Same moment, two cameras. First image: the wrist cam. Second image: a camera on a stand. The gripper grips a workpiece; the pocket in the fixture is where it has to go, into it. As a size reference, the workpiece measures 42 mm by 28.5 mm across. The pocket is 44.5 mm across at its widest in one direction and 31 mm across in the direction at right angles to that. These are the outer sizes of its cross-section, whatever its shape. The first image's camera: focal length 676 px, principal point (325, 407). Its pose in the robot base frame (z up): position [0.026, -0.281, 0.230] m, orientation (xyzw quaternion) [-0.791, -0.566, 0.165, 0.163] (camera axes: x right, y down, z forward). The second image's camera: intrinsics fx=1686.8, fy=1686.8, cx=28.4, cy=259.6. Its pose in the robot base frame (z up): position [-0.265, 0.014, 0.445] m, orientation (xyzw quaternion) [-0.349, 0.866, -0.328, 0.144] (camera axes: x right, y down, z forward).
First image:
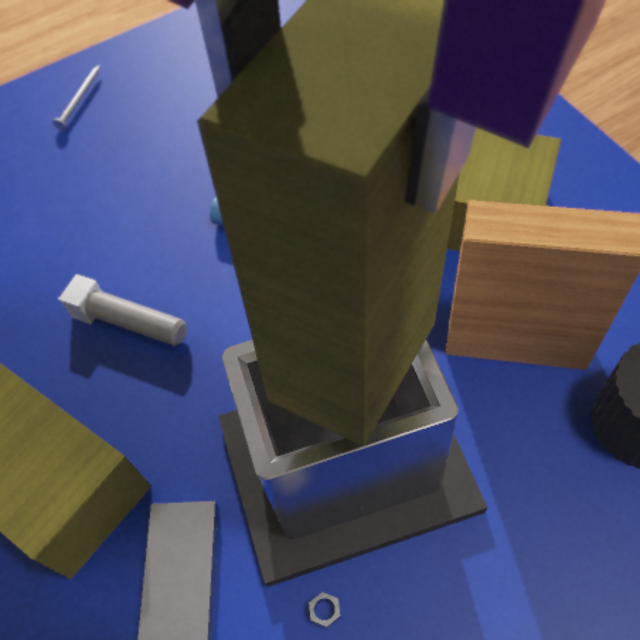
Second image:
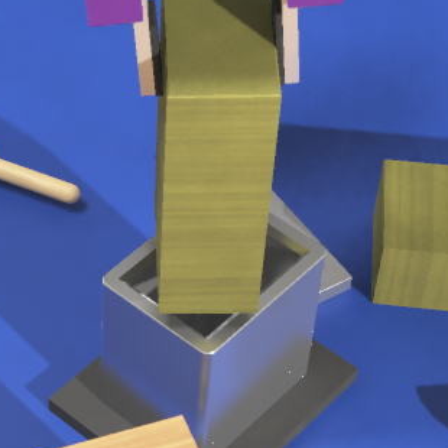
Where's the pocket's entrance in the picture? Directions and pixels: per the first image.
(335, 380)

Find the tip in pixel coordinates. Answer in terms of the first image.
(353, 362)

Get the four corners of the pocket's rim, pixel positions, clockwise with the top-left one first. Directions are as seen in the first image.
(245, 359), (391, 313), (431, 402), (274, 454)

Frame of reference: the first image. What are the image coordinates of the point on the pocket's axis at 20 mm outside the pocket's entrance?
(330, 342)

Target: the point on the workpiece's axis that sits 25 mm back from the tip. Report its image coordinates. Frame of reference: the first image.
(352, 307)

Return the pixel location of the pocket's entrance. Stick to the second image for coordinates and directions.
(215, 264)

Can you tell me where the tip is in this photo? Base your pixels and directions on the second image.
(204, 258)

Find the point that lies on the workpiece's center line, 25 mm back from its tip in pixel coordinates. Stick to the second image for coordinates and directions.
(208, 202)

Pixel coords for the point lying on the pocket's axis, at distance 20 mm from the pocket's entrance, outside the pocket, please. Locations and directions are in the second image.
(219, 219)

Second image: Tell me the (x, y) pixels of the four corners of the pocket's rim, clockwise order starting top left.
(127, 278), (223, 200), (301, 251), (206, 333)

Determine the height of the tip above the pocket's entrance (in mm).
7

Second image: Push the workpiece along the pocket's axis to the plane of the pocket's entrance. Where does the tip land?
(203, 274)

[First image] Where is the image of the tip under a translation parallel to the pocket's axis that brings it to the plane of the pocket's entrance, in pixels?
(354, 375)

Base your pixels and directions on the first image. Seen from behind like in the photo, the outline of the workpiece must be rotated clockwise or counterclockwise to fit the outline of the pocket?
clockwise

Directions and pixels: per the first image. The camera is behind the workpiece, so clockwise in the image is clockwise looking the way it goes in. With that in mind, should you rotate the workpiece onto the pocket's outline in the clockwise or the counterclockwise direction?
Rotate it in the clockwise direction.

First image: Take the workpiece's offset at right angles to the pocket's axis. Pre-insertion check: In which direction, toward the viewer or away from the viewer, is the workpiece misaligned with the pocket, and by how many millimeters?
Away from the viewer, 1 mm

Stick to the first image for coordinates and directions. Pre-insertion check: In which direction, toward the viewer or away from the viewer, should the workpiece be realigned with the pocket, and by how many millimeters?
Toward the viewer, 1 mm

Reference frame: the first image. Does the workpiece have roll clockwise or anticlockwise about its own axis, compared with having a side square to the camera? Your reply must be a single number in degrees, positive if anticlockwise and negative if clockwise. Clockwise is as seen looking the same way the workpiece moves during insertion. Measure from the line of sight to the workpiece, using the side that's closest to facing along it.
-28.9

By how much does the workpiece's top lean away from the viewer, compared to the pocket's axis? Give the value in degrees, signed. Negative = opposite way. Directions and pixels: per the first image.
1.3

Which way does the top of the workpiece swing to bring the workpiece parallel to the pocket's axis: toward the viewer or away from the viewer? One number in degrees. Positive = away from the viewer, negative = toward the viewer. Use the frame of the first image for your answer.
-1.3

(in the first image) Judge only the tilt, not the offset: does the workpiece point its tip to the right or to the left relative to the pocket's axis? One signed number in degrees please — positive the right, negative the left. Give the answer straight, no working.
-1.9
